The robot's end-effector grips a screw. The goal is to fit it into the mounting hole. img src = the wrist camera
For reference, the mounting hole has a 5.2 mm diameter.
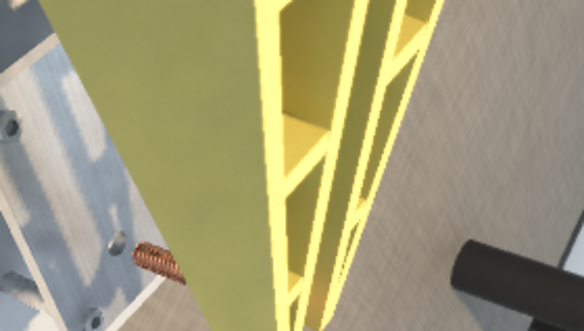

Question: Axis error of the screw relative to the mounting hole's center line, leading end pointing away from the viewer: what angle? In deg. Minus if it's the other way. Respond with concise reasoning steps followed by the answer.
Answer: If it were straight, the screw would be seen about 54° from end-on
It's seen about 46° from end-on
Its rear end leans 54 - 46 = 8° toward the viewer, so its leading end points away from the viewer
Answer: 8
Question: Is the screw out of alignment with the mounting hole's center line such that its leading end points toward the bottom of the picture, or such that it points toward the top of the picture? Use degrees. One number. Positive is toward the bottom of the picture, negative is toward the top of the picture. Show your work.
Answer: Leading end at [141, 253]
10 mm back along its center line: [178, 268]
If it were straight, that would be at [182, 270]
The difference has a component of 0.4 px toward the top of the picture
At about 5.46 px/mm, that's 0.4 / 5.46 = 0.1 mm
Its rear end leans asin(0.1 / 10) = 1° that way, so its leading end points toward the bottom of the picture
Answer: 1
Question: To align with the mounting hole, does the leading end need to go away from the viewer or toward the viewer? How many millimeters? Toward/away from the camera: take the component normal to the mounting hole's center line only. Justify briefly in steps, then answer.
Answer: Leading end at [141, 253], mounting hole at [117, 243]
Gap along the axis ≈ 8.4 mm
Pushed straight in, it lands at [108, 240]
Its miss has a component of 9.5 px toward the viewer
Scale that way ≈ 3.26 px/mm
Offset = 9.5 / 3.26 = 2.9 mm
Answer: away, 2.9 mm
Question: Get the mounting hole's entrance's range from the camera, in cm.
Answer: 18.0 cm
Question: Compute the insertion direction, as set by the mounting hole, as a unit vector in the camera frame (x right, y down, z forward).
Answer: [-0.82, -0.36, 0.44]
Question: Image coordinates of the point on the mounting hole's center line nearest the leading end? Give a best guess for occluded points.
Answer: [149, 256]
